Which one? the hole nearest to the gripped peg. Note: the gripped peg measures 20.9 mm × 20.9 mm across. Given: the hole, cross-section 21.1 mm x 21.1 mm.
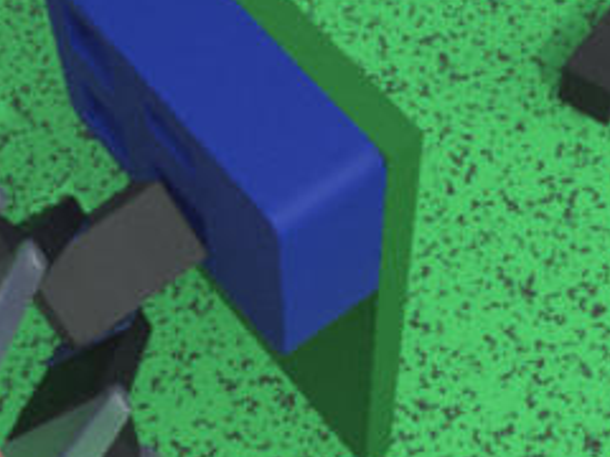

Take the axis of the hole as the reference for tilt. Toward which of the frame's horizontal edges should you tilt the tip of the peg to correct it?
Toward the bottom edge
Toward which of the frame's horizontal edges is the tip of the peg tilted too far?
Toward the top edge
